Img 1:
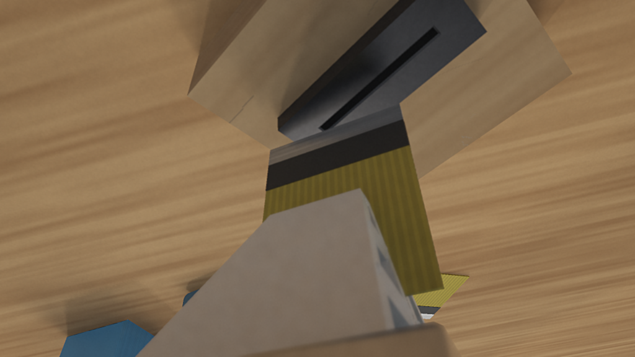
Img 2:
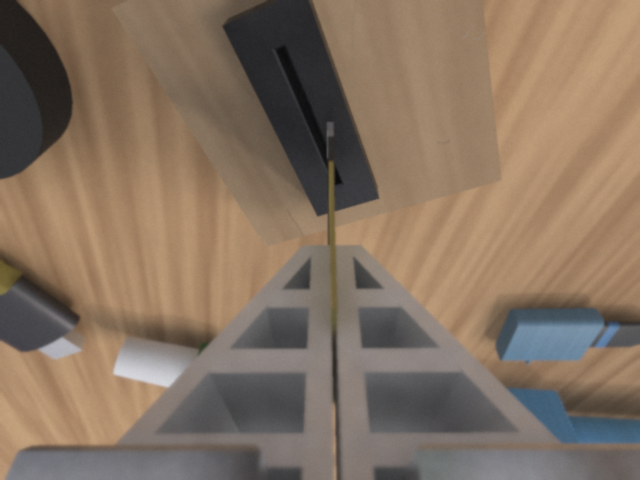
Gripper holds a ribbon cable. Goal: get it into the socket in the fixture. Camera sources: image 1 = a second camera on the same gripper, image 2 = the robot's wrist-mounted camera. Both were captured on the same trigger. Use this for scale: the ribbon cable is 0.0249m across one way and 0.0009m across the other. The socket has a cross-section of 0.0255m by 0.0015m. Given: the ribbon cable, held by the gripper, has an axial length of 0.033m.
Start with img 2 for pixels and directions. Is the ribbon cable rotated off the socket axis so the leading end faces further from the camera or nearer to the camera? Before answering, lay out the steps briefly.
Leading end at x=330, y=185
30 mm back along its center line: x=332, y=341
If it were straight, that would be at x=328, y=327
The difference has a component of 14.7 px further from the camera
At about 4.89 px/mm, that's 14.7 / 4.89 = 3.0 mm
Its back end leans asin(3.0 / 30) = 6° that way, so its leading end points nearer to the camera
So: Nearer
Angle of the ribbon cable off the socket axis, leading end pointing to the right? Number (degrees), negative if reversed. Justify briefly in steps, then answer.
Leading end at x=330, y=185
30 mm back along its center line: x=332, y=341
If it were straight, that would be at x=328, y=327
The difference has a component of 5.6 px to the right
At about 8.27 px/mm, that's 5.6 / 8.27 = 0.7 mm
Its back end leans asin(0.7 / 30) = 1° that way, so its leading end points to the left
So: -1
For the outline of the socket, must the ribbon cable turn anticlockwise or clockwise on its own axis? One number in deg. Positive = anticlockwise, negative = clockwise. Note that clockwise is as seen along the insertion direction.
+20
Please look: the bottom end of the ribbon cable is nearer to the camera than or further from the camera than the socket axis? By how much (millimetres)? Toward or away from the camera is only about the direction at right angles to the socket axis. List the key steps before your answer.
Img 2: leading end at x=330, y=185, socket at x=312, y=124
Img 1: leading end at x=332, y=130, socket at x=374, y=84
Let g be the gap along the axis, d the offset away from img 2's camera, and s the offset to the right in img 2
s ≈ 3.5 mm
In img 2 it looks 9.8 mm out along the axis: 0.43 g + 0.9 d - 0.05 s = 9.8
In img 1 it looks 4.5 mm out along the axis: 0.55 g - 0.01 d + 0.84 s = 4.5
Solving: g = 3.0 mm, d = 9.6 mm
So: 9.6 mm further
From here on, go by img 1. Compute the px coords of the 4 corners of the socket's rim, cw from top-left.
x=320, y=127, x=433, y=27, x=439, y=34, x=325, y=132
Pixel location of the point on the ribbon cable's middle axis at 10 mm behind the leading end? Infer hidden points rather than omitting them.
x=334, y=170
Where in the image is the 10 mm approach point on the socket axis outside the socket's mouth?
x=387, y=118
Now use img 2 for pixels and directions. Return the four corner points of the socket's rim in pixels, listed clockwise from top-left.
x=274, y=50, x=284, y=46, x=341, y=184, x=334, y=186
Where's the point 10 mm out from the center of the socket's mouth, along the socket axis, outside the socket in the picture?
x=309, y=155
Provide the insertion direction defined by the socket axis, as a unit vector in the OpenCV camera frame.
[0.02, -0.66, 0.75]
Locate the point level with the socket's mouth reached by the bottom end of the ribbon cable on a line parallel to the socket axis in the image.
x=330, y=175
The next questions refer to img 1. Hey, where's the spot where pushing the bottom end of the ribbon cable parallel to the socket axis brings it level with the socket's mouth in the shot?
x=330, y=119
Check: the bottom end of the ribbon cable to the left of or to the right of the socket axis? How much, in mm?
9.2 mm left
